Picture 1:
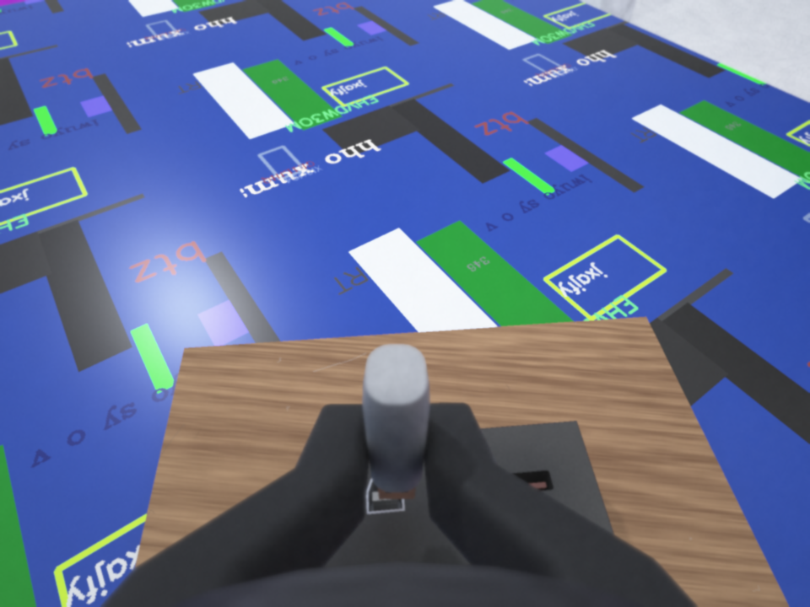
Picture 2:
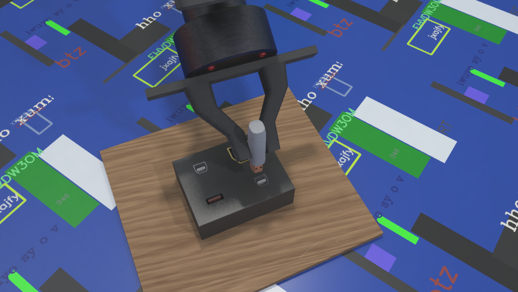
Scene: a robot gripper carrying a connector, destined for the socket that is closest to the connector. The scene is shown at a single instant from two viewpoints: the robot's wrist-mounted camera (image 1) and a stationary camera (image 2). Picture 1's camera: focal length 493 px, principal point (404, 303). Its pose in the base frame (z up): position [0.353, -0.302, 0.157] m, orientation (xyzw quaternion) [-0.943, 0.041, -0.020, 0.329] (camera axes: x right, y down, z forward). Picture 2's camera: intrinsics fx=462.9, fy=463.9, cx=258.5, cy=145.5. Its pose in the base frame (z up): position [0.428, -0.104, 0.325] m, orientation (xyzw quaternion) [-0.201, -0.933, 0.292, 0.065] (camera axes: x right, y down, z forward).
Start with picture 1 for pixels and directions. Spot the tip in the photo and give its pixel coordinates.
(396, 483)
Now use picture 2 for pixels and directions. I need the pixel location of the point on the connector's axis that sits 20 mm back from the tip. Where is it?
(256, 152)
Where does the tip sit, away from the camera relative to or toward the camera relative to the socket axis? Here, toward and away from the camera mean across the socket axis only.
away
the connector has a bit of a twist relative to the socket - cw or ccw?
cw
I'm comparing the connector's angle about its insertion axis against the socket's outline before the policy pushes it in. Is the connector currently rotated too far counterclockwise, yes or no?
No.
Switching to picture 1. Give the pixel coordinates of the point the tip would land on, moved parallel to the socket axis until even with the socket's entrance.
(396, 503)
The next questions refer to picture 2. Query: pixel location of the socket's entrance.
(261, 180)
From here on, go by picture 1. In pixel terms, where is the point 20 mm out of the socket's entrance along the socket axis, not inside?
(382, 465)
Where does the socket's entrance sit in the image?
(384, 494)
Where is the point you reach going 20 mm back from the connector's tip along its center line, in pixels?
(396, 448)
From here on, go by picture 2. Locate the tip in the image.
(256, 168)
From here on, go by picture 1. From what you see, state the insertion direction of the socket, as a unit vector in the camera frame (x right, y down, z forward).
[-0.01, 0.62, 0.78]
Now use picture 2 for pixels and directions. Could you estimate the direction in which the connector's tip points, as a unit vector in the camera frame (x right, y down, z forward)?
[0.00, 0.57, 0.82]
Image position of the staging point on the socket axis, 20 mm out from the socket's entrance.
(262, 166)
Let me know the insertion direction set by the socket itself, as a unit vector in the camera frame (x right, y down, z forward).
[0.00, 0.57, 0.82]
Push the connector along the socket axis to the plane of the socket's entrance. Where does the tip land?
(256, 179)
